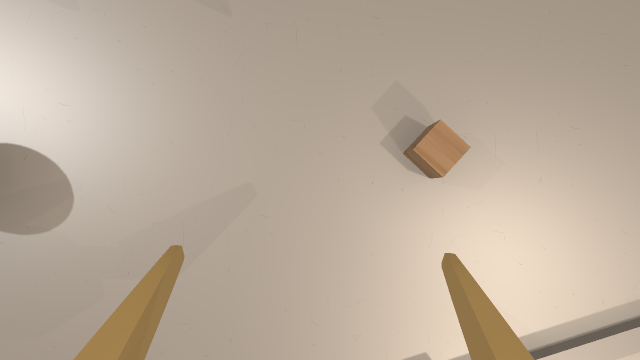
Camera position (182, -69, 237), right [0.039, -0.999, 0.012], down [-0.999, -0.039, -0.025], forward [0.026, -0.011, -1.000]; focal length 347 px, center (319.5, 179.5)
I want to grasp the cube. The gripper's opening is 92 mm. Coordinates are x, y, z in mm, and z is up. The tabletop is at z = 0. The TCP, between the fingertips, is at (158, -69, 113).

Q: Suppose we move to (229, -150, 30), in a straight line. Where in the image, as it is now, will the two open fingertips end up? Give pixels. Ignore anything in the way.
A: (377, 113) and (529, 118)

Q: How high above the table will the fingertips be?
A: 30 mm

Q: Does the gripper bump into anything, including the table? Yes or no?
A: No

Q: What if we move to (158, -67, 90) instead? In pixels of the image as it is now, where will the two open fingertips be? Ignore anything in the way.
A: (198, 242) and (417, 248)

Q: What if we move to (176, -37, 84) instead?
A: (136, 196) and (345, 202)

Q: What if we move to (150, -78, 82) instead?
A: (227, 258) and (435, 264)

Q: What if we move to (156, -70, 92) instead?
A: (205, 247) and (426, 254)
